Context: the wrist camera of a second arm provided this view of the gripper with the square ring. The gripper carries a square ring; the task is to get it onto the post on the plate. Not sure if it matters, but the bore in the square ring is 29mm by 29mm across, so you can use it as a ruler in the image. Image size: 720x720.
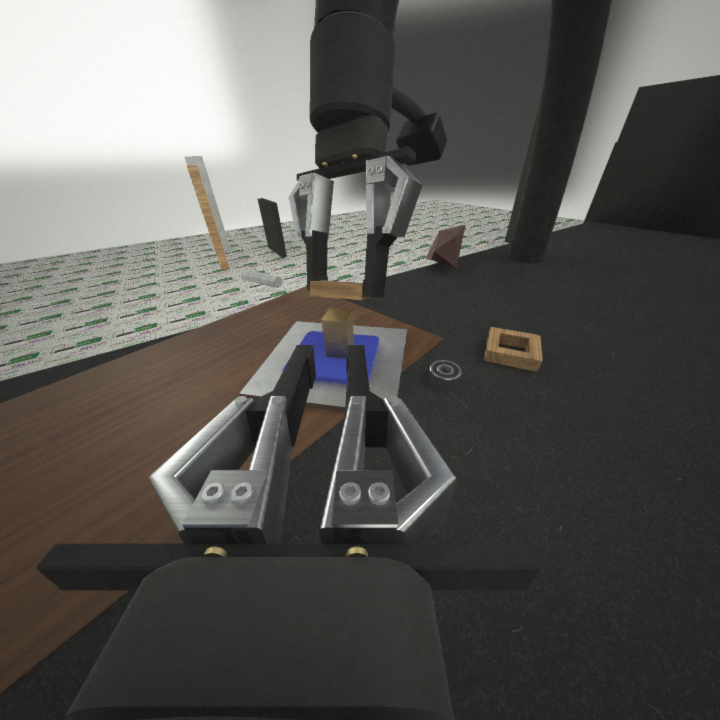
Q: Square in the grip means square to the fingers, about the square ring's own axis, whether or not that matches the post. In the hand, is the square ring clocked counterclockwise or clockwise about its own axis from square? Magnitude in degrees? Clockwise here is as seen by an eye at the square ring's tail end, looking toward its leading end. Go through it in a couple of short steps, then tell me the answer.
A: Across its leading end, its midline runs from (319, 294) to (367, 298)
Square in the fingers, that would run from (324, 294) to (362, 299)
So it's rolled about 25° counterclockwise
Answer: 25 degrees counterclockwise

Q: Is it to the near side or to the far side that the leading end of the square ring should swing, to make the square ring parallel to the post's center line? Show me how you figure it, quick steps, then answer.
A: If it were straight, the square ring would be seen about 66° from end-on
It's seen about 86° from end-on
Its tail end leans 86 - 66 = 20° to the far side, so its leading end points to the near side
Answer: Far side

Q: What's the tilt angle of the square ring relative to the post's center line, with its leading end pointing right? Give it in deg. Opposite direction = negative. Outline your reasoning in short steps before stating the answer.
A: Leading end at (342, 296)
10 mm back along its center line: (343, 286)
If it were straight, that would be at (341, 287)
The difference has a component of 1.3 px right
At about 1.03 px/mm, that's 1.3 / 1.03 = 1.3 mm
Its tail end leans asin(1.3 / 10) = 7° that way, so its leading end points left
Answer: -7

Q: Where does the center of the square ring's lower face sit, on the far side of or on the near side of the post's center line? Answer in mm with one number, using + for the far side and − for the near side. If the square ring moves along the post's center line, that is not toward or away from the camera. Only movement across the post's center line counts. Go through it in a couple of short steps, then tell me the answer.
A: Leading end at (342, 296), post at (337, 314)
Gap along the axis ≈ 10.8 mm
Pushed straight on, it lands at (343, 306)
Its miss has a component of 7.7 px to the far side
Scale that way ≈ 0.46 px/mm
Offset = 7.7 / 0.46 = 16.7 mm
Answer: +16.7

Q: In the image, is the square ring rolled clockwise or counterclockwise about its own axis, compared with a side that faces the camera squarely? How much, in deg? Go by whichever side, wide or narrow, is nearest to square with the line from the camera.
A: 17 degrees clockwise
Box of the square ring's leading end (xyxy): [308, 293, 372, 300]
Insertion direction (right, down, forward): [0.04, 0.81, 0.59]
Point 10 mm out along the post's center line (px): (336, 305)
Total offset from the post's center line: 18.1 mm
